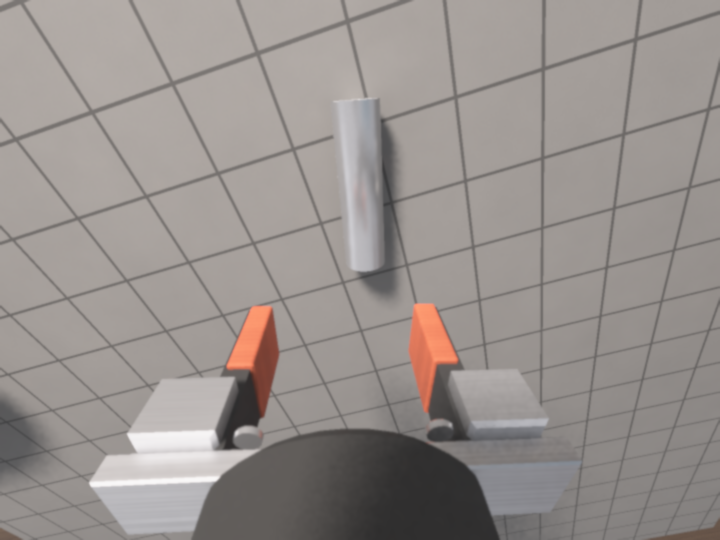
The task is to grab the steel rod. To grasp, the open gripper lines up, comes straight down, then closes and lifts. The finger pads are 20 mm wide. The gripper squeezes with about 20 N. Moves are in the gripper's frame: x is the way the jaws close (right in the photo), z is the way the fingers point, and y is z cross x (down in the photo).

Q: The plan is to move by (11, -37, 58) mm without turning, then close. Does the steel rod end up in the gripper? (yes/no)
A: no
